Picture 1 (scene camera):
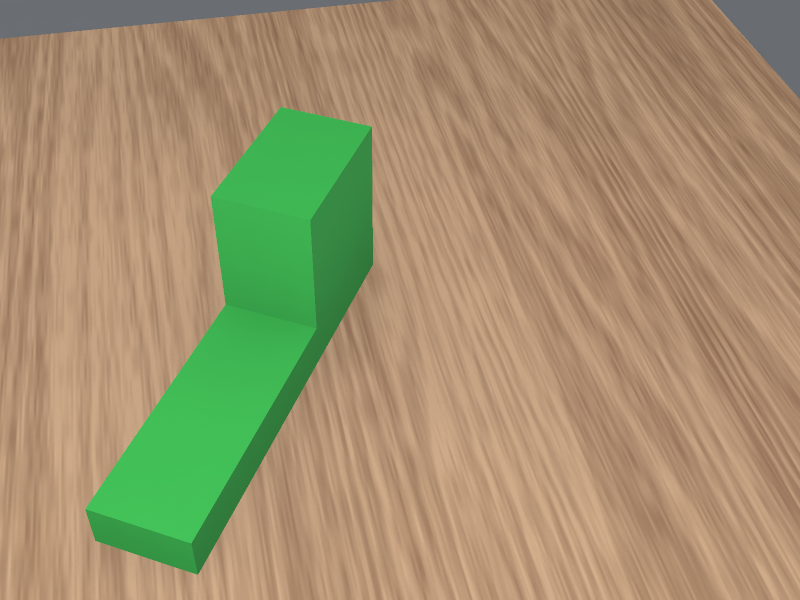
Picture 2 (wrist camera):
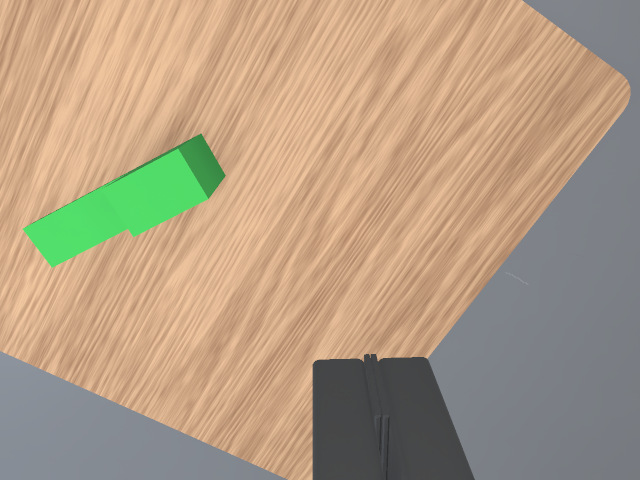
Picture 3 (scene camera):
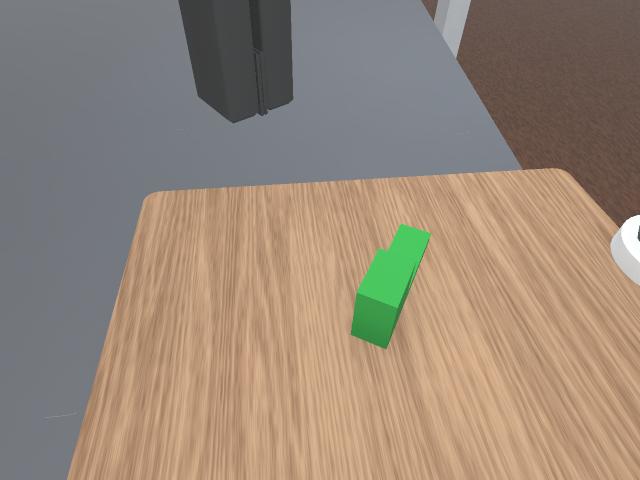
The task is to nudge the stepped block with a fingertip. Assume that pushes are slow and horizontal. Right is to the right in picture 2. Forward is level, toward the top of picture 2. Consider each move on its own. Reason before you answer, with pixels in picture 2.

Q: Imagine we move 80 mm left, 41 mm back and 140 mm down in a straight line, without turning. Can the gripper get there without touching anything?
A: Path of the gripper's tip: (369, 397) to (174, 283)
Height above the table: 193 mm to 53 mm
Nothing is in the way.
Answer: Yes.

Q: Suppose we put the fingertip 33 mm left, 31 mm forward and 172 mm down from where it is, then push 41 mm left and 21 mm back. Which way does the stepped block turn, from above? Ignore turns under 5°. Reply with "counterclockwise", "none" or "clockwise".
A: Center of mass: (145, 193)
Path: (270, 129) to (192, 169)
The line of the push goes through the center of mass.
That leaves almost no lever to turn it.
Answer: none
